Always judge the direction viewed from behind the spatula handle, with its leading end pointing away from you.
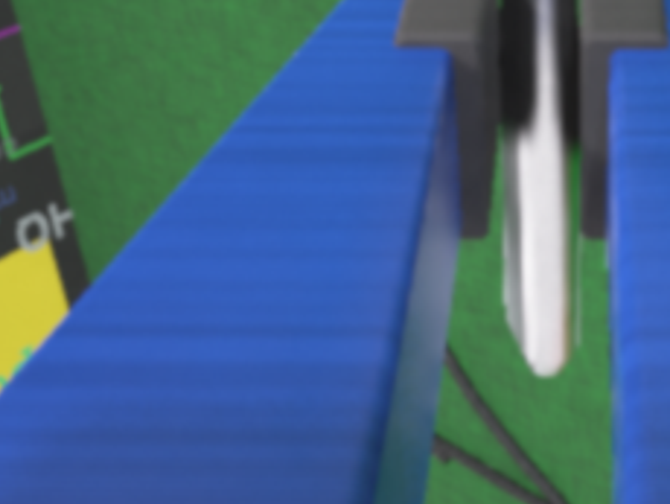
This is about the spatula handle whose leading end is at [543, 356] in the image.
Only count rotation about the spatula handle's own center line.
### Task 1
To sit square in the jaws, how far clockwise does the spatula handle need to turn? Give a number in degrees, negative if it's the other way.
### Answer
24
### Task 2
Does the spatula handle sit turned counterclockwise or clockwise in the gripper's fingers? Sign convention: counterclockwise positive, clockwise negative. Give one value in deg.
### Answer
24
